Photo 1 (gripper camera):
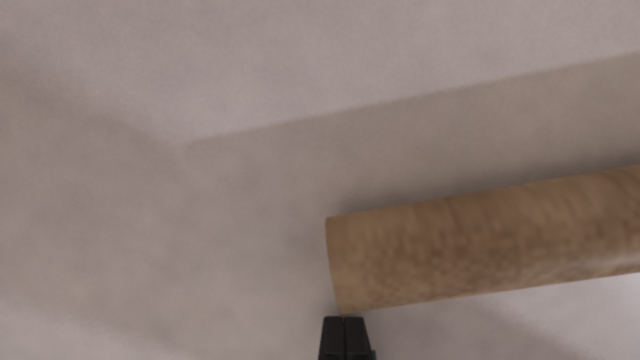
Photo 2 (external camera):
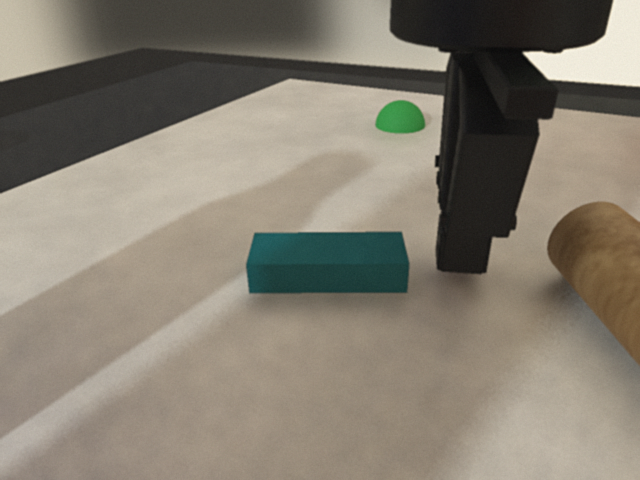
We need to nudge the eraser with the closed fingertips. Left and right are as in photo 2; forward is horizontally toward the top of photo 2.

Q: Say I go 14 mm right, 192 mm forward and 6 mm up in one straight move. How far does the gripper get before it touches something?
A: About 148 mm
